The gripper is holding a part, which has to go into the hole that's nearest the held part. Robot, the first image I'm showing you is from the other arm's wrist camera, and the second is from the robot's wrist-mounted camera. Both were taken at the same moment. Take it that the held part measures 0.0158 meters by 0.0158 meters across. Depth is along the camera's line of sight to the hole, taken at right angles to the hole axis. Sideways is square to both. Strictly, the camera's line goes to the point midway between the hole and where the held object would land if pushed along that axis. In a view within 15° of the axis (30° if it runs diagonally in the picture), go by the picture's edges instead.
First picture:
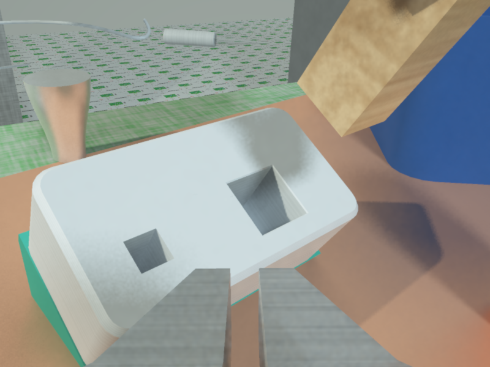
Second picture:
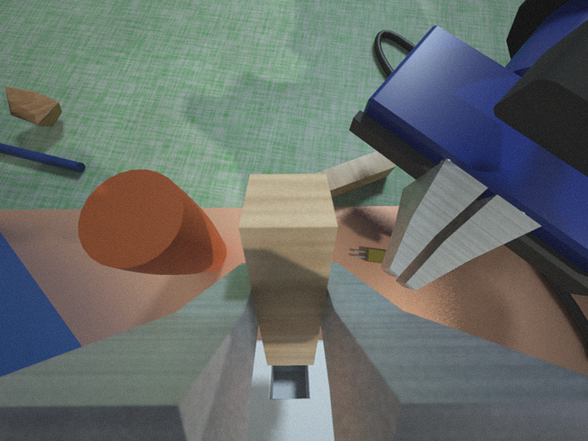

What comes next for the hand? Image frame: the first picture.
It's lined up and straight, so push it straight in.
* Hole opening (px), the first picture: [268, 198]
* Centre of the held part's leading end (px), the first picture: [341, 102]
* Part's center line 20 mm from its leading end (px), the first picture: [397, 30]
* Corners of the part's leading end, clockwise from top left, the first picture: [296, 82], [341, 72], [384, 121], [341, 137]
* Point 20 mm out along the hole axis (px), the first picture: [300, 156]
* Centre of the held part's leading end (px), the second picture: [290, 341]
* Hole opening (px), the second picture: [289, 375]
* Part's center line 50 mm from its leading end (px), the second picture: [288, 251]
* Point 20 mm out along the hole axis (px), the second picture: [289, 360]
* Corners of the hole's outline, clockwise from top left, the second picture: [271, 355], [307, 354], [309, 398], [269, 398]
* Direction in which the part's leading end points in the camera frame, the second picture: [0.01, 0.74, 0.67]
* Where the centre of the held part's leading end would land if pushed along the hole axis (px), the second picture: [290, 375]
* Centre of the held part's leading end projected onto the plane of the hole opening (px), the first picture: [267, 199]

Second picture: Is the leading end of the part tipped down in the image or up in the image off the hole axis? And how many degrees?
0°
